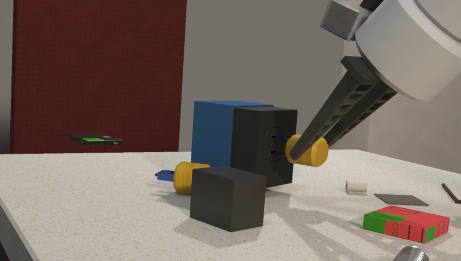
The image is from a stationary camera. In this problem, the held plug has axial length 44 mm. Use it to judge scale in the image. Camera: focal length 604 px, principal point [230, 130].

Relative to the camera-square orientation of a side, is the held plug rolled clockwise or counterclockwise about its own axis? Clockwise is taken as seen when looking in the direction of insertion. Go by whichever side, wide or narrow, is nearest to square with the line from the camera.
counterclockwise

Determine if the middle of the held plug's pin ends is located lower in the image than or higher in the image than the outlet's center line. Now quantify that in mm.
lower, 1 mm

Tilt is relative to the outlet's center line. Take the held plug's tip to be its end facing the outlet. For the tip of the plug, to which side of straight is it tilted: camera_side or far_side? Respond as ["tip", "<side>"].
["tip", "camera_side"]

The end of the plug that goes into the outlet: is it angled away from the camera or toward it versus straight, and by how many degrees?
Toward the camera, 4°
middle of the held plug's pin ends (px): [275, 145]
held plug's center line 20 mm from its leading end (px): [296, 148]
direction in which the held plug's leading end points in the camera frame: [-0.81, -0.12, 0.58]
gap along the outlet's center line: 1 mm
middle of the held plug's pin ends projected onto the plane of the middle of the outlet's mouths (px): [274, 145]
